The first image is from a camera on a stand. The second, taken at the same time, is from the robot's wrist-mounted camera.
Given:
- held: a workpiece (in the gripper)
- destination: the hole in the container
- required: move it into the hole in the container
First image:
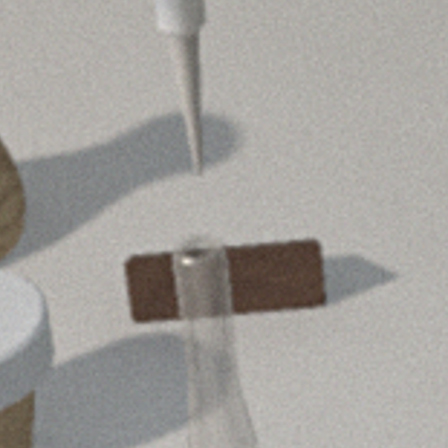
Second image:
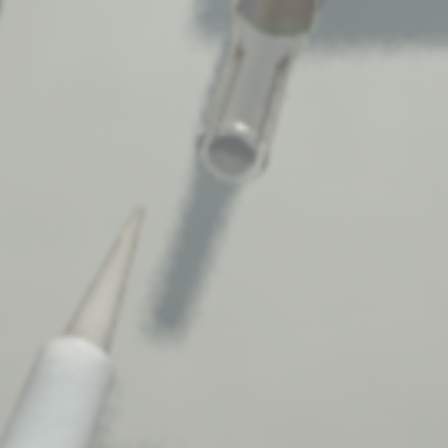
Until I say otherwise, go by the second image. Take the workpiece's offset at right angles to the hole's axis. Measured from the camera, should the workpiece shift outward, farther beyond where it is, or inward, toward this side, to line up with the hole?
Outward
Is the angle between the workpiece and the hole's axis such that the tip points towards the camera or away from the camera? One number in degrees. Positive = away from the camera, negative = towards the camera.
0
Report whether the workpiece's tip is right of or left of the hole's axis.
Left
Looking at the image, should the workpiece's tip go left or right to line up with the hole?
Right
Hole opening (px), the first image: (198, 246)
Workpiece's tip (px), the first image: (199, 174)
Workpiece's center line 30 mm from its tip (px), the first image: (181, 18)
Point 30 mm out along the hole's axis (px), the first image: (181, 102)
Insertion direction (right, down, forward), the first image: [0.11, 0.89, 0.43]
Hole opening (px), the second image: (231, 155)
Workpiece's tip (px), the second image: (140, 208)
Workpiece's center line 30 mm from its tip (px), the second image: (73, 373)
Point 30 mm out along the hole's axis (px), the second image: (189, 290)
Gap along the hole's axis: 20.2 mm
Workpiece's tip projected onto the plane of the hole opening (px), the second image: (173, 125)
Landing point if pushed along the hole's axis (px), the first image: (211, 272)
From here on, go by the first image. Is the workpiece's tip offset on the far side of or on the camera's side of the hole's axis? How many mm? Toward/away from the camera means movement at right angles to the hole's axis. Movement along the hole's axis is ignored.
Camera's side, 8.3 mm
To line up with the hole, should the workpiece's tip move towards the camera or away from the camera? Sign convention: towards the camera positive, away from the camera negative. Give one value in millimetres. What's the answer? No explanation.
-8.3
